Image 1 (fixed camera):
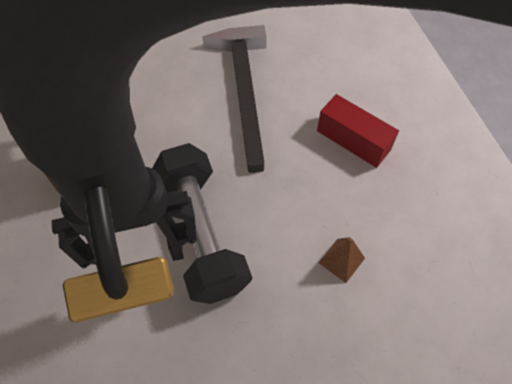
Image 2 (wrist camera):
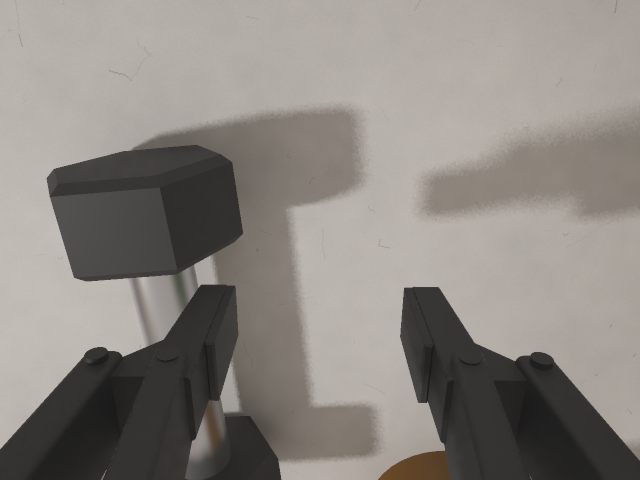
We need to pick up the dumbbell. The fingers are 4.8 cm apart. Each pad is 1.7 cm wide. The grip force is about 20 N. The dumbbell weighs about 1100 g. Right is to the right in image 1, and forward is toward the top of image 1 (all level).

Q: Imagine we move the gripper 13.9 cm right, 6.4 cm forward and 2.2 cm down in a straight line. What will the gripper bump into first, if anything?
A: Nothing
